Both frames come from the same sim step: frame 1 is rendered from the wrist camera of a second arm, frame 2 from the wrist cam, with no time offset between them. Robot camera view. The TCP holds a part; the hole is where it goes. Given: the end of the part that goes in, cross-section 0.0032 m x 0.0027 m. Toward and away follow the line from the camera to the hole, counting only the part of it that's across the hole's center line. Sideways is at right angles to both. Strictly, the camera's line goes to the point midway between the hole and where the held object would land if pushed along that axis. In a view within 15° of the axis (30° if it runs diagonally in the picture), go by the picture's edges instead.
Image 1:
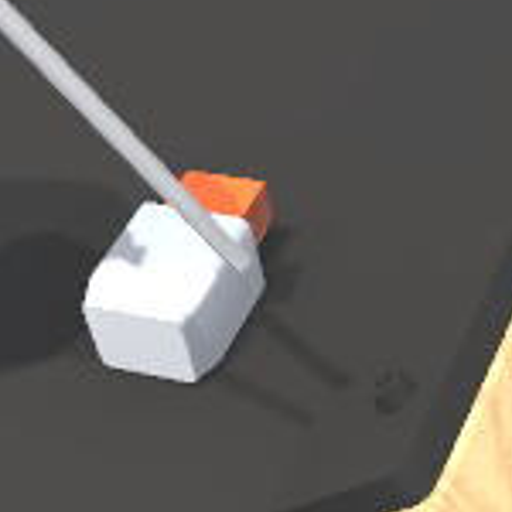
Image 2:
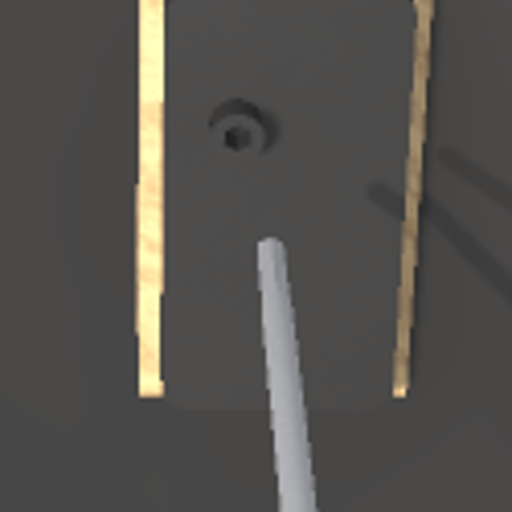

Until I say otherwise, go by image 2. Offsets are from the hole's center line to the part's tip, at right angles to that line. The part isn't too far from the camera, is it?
No, it isn't.

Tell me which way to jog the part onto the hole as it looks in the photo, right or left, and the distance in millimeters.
Left, 2.3 millimeters

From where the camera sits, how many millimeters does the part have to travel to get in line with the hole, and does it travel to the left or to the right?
2.3 mm, to the left
